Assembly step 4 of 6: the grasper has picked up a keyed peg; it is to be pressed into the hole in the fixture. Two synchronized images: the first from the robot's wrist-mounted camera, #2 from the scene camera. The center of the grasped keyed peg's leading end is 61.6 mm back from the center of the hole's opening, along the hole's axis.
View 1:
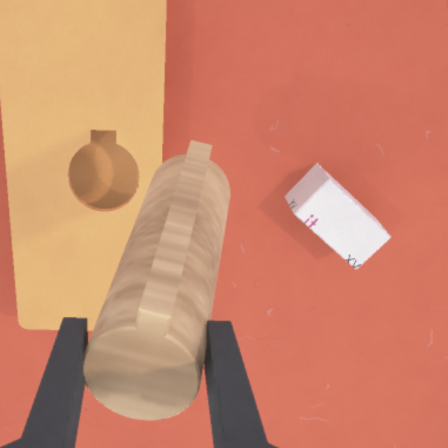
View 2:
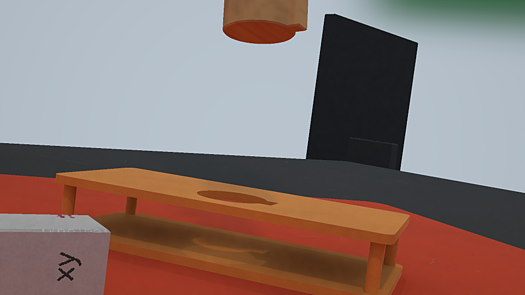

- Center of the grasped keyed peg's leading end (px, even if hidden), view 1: (189, 192)
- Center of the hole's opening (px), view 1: (103, 177)
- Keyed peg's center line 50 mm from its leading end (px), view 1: (167, 277)
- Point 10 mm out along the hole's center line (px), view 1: (102, 184)
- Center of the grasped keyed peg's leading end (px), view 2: (258, 33)
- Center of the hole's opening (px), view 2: (232, 196)
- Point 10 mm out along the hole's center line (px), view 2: (235, 172)
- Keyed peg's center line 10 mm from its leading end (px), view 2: (260, 5)
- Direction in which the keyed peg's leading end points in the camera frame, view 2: [-0.05, 0.99, -0.13]
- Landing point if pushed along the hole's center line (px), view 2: (236, 210)
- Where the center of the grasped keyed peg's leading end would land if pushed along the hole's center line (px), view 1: (182, 143)
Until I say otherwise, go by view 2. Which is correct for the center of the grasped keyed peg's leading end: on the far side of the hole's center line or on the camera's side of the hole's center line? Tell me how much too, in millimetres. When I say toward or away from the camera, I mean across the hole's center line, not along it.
Camera's side, 34 mm
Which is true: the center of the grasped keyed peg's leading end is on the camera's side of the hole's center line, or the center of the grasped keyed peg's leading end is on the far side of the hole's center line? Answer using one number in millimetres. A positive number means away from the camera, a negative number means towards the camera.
-34
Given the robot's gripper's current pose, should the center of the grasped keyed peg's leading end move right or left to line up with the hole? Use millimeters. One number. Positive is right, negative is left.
-2
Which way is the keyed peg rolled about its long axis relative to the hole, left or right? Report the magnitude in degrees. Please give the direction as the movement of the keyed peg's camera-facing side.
Left, 10°
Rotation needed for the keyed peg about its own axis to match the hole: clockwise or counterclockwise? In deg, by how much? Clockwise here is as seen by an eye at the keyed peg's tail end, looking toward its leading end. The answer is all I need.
Counterclockwise, 10°
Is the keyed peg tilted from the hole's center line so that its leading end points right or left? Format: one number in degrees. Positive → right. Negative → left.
4
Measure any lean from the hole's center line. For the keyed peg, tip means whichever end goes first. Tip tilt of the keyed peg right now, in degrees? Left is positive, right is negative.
-4°
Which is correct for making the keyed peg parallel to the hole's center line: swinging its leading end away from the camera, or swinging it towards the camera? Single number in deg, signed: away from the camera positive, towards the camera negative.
11
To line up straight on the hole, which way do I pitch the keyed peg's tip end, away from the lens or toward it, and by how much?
Away from the lens, 11°
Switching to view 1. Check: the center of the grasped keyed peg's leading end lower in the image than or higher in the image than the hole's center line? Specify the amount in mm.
Higher, 13 mm
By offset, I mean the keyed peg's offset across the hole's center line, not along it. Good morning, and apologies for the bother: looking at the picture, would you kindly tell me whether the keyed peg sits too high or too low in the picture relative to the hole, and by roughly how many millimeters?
Too high, by 13 mm
